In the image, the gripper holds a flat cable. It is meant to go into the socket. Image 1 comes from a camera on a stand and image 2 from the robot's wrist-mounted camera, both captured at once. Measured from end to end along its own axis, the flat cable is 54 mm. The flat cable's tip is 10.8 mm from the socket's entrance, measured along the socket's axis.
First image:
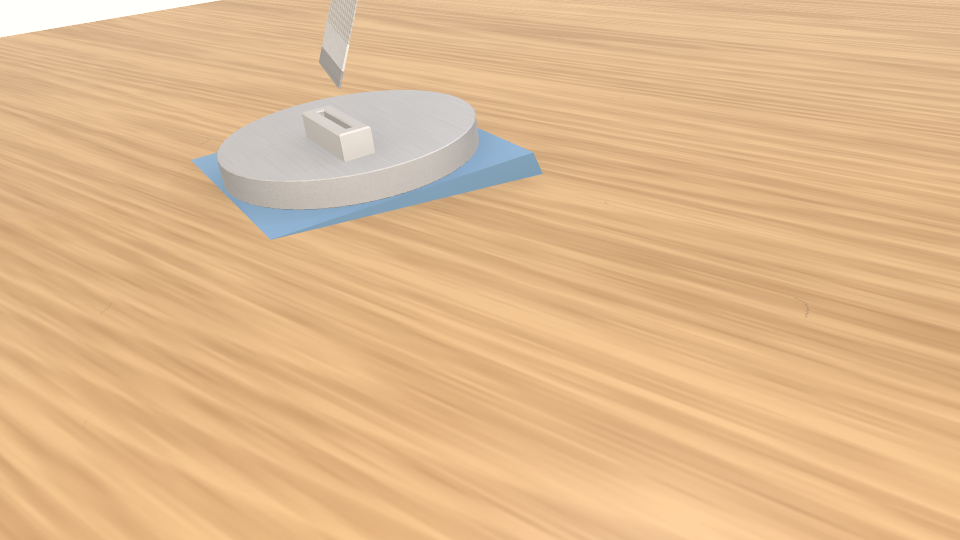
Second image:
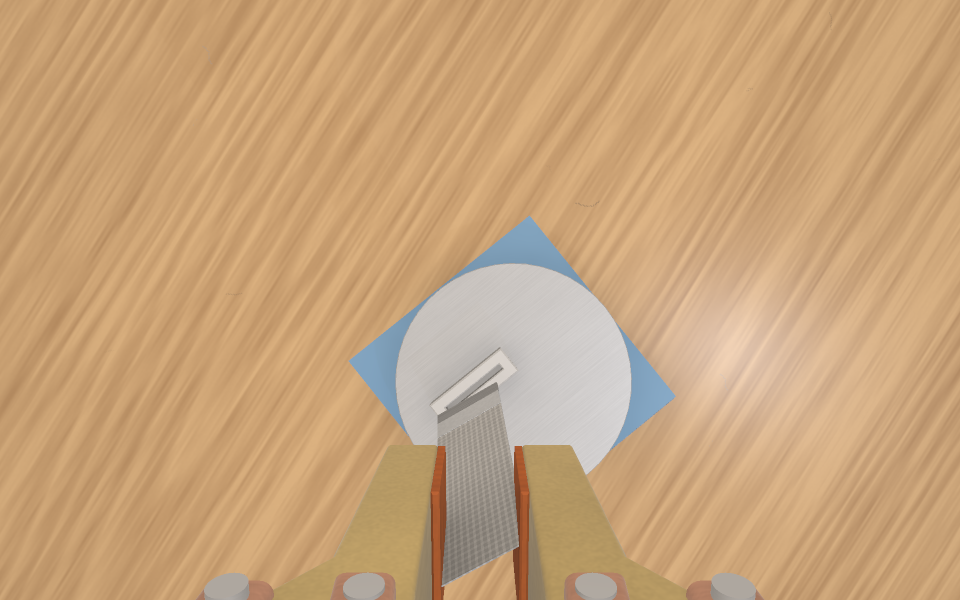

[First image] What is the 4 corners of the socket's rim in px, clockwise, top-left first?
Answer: (317, 111), (323, 110), (352, 126), (346, 128)

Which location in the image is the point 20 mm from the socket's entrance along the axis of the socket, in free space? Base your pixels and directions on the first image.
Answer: (317, 33)

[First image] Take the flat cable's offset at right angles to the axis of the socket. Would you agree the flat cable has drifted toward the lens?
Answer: Yes

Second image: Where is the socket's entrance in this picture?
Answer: (474, 388)

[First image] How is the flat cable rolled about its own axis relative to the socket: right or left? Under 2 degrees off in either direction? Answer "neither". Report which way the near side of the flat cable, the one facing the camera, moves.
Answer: left

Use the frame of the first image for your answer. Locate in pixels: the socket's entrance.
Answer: (334, 118)

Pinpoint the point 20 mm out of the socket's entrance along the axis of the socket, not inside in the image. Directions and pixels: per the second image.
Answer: (473, 398)

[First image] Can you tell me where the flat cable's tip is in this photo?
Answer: (329, 75)

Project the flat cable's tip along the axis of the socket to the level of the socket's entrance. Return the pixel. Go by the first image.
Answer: (338, 120)

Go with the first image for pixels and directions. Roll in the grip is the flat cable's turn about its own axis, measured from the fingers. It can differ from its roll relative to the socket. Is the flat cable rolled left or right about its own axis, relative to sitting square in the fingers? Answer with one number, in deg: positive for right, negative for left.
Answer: 31.2

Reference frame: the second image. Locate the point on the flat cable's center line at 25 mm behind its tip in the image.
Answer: (472, 459)

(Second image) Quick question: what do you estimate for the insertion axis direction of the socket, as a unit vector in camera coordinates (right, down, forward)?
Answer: [-0.01, 0.03, 1.00]

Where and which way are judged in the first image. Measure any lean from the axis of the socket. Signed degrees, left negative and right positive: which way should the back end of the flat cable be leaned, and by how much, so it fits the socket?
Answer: -21.6°

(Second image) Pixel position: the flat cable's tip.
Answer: (467, 399)

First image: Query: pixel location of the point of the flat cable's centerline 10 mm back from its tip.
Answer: (337, 32)

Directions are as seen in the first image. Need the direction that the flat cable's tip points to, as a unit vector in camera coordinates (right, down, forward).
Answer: [-0.26, 0.86, 0.45]

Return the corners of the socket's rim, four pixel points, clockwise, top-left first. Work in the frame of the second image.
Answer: (445, 407), (499, 364), (502, 369), (449, 412)

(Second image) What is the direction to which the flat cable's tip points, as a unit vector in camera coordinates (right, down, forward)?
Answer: [-0.07, -0.35, 0.94]

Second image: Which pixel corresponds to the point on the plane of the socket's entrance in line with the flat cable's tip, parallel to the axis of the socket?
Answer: (467, 393)

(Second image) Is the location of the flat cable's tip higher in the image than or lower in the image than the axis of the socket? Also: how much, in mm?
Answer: 1.4 mm lower
